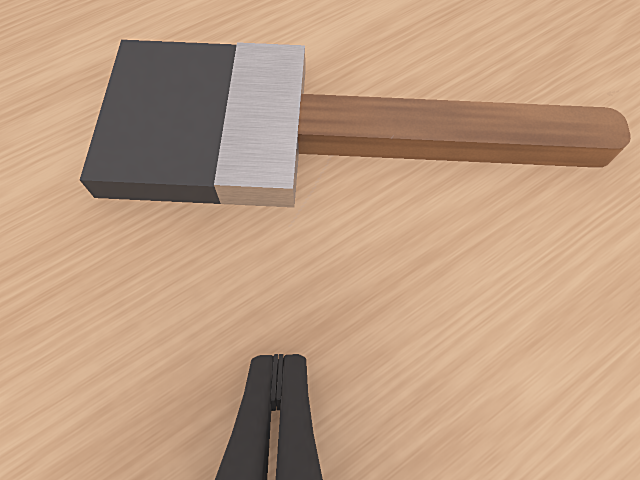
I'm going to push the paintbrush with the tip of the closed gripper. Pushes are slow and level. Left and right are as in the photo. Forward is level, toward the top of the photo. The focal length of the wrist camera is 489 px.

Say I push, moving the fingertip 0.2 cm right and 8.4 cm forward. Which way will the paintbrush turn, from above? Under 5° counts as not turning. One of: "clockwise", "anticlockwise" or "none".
none

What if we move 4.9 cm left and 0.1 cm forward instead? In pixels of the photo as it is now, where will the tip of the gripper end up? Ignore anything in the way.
[112, 354]
